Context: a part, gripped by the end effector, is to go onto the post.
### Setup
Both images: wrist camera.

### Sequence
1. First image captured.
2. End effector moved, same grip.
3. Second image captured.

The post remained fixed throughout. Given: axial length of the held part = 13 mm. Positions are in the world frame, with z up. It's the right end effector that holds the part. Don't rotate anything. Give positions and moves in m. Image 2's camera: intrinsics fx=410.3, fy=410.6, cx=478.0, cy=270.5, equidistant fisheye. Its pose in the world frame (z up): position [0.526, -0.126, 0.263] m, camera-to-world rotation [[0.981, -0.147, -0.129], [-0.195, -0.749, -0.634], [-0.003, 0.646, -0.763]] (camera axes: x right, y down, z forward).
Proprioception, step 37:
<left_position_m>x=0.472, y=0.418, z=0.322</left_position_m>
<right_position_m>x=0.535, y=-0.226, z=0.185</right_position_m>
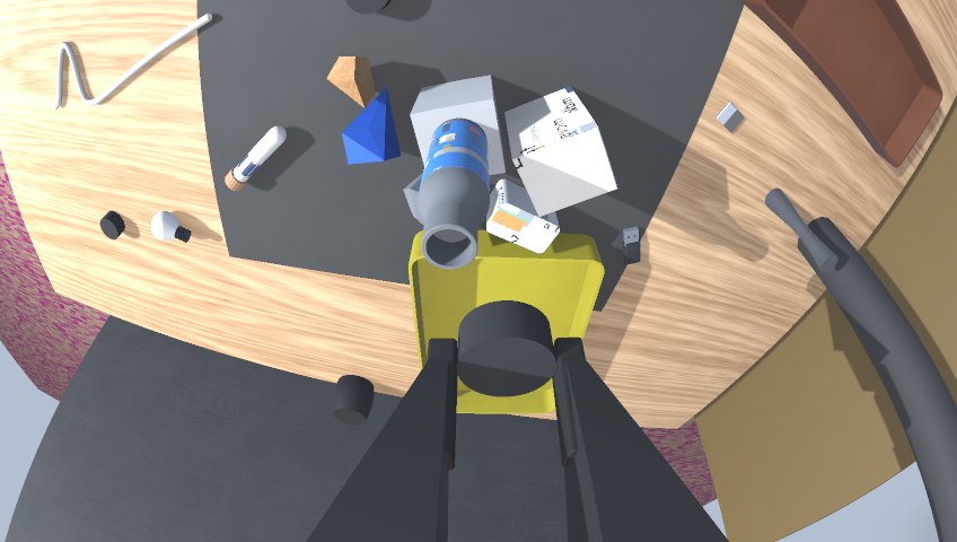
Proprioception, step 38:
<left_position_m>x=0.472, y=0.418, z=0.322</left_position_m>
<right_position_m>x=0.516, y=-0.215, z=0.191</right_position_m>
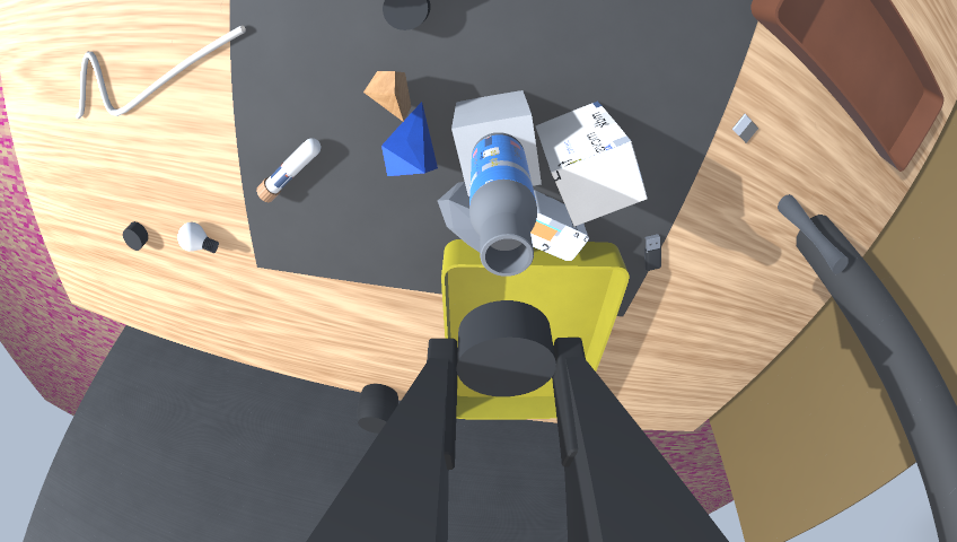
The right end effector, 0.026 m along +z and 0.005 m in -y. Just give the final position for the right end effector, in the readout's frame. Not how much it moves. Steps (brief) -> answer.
Now at x=0.516, y=-0.215, z=0.191
Move by x=0.000, y=-0.005, z=0.026
x: 0.516 + 0.000 = 0.516
y: -0.215 - 0.005 = -0.220
z: 0.191 + 0.026 = 0.217
Answer: x=0.516, y=-0.220, z=0.217
